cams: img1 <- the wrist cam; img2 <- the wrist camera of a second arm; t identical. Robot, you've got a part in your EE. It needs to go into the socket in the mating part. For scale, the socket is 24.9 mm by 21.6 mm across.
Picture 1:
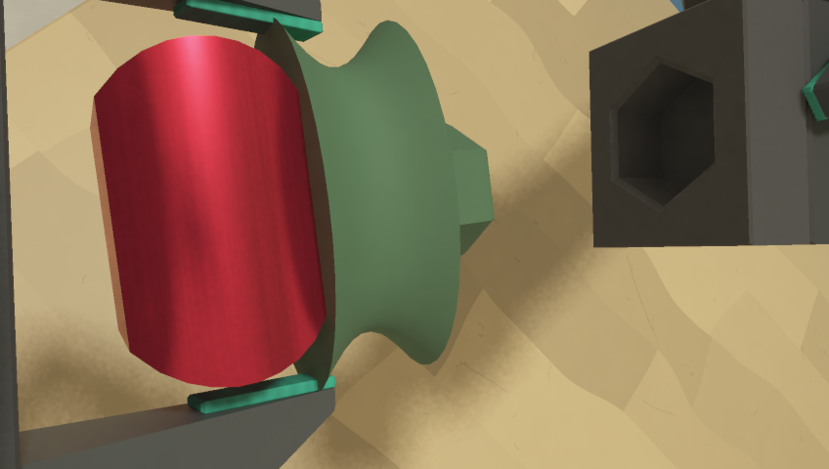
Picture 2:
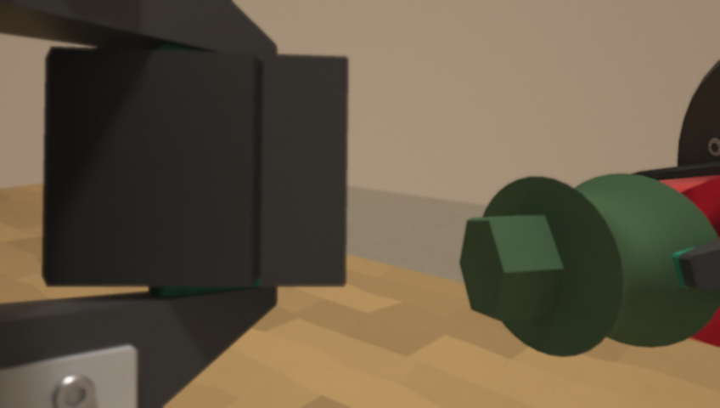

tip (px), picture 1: (459, 189)
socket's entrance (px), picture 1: (657, 134)
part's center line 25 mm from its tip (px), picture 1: (327, 203)
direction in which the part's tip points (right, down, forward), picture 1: [0.88, -0.13, 0.46]
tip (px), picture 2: (479, 267)
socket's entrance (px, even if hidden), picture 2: (341, 178)
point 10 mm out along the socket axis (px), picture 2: (393, 179)
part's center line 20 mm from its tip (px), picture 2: (566, 261)
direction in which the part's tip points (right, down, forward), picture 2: [-0.98, 0.04, -0.21]
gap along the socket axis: 29 mm
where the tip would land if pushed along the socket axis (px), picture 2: (337, 266)
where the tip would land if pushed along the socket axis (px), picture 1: (591, 192)
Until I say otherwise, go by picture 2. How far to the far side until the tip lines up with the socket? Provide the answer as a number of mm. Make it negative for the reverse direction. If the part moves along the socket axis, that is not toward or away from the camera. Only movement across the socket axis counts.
-9
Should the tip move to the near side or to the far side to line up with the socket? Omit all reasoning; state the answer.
near side
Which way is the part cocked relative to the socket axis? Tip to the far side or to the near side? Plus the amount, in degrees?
7 degrees to the near side
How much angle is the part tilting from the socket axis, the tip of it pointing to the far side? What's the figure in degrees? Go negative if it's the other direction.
-7
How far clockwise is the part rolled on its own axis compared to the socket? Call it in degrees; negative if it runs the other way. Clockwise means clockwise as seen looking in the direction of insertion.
1
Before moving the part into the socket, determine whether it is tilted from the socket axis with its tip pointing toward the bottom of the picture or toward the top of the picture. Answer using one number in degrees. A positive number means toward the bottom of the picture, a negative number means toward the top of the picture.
3
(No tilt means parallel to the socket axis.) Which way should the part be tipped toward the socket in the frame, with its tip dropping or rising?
rising
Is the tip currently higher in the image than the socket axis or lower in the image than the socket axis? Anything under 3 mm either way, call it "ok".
lower
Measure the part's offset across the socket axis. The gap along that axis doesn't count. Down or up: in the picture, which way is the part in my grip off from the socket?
down
